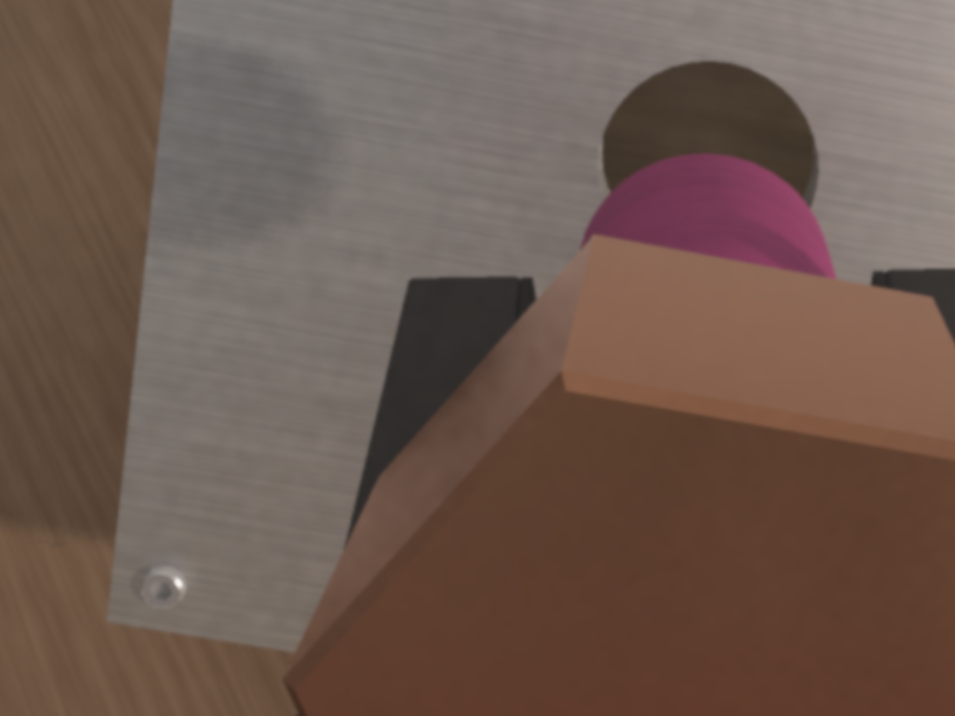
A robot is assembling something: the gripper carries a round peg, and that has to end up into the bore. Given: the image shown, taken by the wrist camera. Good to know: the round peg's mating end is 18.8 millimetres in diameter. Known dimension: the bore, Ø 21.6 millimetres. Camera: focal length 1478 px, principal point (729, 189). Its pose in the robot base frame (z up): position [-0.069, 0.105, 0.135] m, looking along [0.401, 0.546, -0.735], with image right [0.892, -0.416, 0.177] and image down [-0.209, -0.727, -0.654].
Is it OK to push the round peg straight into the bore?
Yes. It's lined up and straight, so slide it straight in.
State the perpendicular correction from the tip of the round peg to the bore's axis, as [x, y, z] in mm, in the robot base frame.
[0.5, -0.7, -0.5]
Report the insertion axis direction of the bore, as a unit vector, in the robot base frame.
[0.42, 0.72, -0.55]
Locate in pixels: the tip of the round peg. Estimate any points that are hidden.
(703, 268)
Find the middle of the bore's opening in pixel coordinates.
(708, 170)
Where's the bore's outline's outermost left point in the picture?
(597, 170)
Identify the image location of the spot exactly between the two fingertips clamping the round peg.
(704, 358)
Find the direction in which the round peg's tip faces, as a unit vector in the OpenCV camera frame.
[-0.02, -0.25, 0.97]
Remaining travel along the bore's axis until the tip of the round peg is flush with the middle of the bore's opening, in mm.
Unclear from nearly end-on: probably 21 to 36 mm. A look from the side would help.
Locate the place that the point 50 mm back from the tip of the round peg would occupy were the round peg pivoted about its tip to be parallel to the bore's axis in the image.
(710, 627)
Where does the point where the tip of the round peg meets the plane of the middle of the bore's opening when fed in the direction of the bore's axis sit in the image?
(701, 162)
